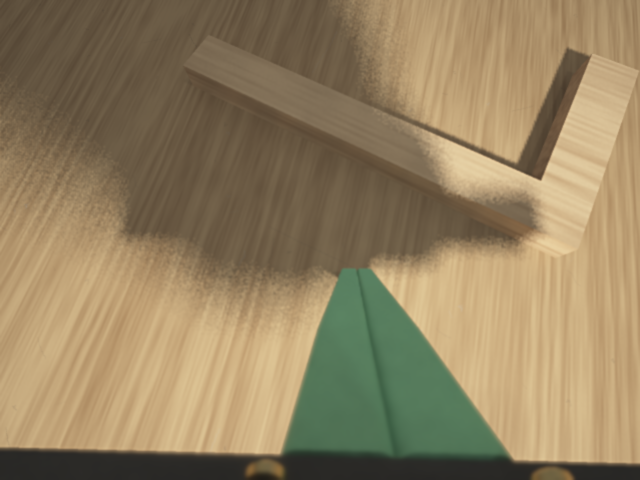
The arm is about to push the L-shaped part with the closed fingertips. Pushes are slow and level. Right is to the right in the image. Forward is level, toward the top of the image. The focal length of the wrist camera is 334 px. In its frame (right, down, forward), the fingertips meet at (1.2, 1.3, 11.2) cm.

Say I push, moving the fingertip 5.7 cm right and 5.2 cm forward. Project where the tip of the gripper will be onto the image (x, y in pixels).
(501, 143)

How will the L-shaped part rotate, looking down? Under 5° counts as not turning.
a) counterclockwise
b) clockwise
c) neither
a

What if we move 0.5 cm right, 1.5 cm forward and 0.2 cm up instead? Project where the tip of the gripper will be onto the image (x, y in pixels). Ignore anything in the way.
(369, 233)
